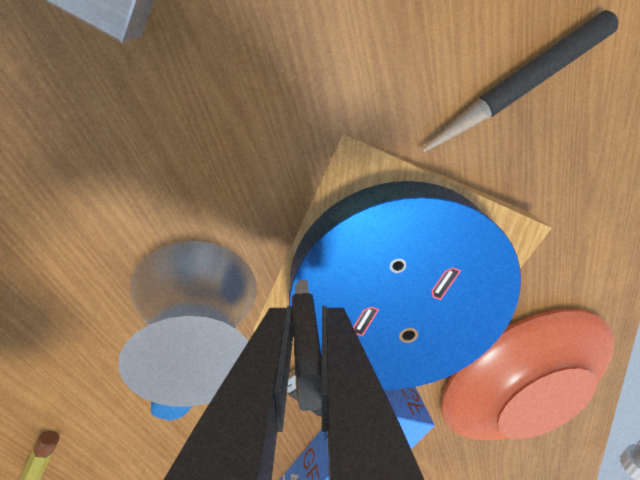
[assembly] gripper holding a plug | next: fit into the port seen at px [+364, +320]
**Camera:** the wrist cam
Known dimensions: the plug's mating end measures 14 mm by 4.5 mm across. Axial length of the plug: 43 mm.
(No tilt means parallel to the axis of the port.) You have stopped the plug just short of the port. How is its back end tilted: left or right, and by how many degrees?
Right, 2°
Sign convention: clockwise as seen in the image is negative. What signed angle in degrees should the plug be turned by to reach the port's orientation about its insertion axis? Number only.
-24
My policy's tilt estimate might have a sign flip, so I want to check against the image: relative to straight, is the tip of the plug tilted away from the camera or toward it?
The tip is tilted toward the camera.
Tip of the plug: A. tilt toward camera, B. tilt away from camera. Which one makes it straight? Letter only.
B
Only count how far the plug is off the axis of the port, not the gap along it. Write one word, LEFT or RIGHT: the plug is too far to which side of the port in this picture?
LEFT
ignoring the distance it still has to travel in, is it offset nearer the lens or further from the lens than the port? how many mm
nearer the lens, 28.2 mm
